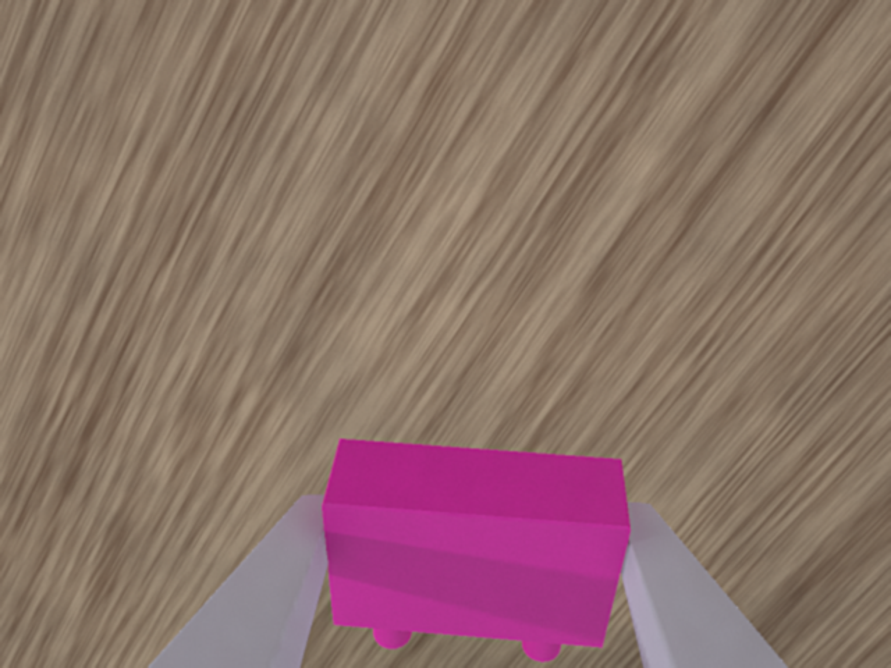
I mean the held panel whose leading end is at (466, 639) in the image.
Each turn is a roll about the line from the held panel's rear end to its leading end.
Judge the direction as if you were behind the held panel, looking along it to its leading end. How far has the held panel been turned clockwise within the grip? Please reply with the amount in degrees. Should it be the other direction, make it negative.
2
